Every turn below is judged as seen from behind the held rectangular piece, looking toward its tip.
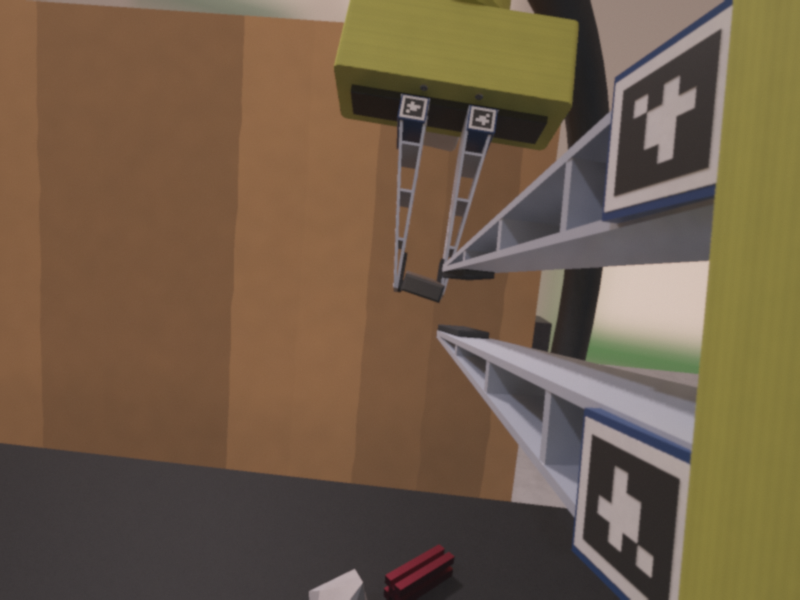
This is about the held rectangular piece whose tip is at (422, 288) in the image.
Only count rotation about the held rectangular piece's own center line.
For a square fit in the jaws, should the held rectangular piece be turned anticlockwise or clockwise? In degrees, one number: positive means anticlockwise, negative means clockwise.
-9
